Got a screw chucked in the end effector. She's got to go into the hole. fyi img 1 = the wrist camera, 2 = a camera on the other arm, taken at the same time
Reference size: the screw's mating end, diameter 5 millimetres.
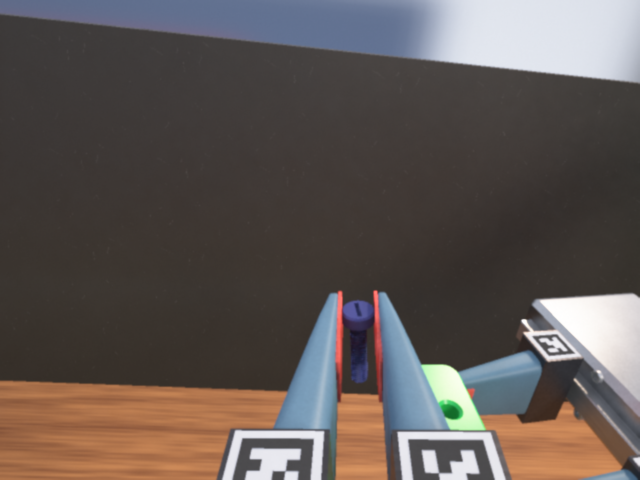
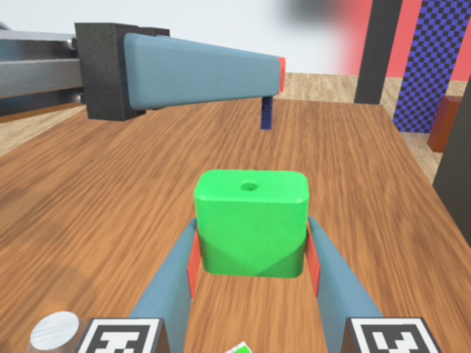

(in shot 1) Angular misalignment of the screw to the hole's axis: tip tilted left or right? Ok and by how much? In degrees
9° right
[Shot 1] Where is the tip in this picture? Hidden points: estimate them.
(359, 377)
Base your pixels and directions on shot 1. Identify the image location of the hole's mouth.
(450, 409)
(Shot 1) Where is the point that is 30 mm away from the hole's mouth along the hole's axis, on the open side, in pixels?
(475, 336)
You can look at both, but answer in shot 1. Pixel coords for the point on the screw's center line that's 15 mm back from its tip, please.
(358, 338)
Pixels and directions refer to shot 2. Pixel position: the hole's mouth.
(249, 184)
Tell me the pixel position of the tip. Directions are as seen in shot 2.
(265, 128)
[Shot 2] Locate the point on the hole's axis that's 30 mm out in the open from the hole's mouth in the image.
(246, 101)
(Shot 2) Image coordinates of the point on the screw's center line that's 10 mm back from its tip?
(267, 104)
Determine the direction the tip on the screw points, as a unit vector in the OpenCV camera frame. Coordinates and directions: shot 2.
[-0.01, 0.93, 0.36]
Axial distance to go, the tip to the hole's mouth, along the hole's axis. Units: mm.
9.2 mm
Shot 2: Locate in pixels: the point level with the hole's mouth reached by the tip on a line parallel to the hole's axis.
(265, 149)
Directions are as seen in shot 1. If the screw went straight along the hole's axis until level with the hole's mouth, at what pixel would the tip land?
(355, 398)
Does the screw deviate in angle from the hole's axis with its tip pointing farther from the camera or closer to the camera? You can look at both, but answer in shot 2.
closer
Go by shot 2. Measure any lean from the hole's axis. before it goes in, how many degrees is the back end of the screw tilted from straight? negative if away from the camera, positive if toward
-9°
